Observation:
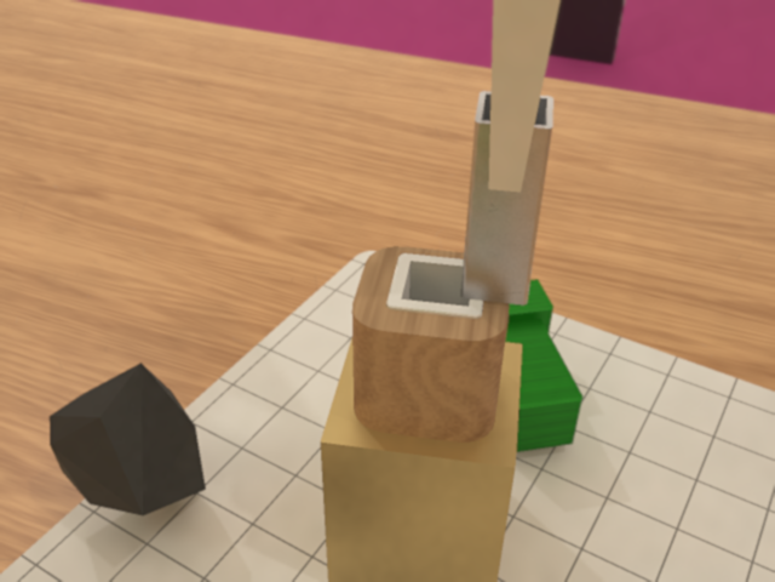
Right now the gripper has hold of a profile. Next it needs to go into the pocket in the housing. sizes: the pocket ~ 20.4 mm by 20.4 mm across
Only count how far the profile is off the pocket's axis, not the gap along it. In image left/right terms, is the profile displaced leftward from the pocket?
No

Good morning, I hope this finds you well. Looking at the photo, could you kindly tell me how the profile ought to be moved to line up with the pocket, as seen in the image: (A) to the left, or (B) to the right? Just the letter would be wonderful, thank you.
A

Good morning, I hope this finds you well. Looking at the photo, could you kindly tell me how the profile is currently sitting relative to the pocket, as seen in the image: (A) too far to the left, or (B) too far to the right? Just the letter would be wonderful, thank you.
B

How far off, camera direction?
3 mm too far from the camera.

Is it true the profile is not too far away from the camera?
No
